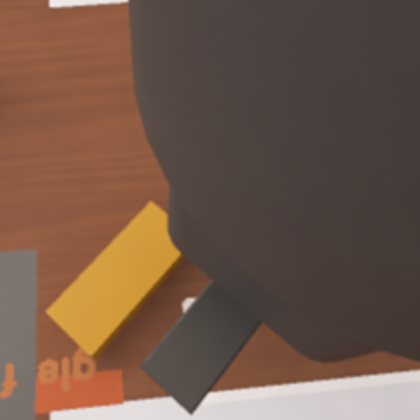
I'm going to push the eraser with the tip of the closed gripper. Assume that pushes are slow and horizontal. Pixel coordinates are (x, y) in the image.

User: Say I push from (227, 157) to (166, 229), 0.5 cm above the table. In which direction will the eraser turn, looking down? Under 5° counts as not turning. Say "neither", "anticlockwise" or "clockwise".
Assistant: neither
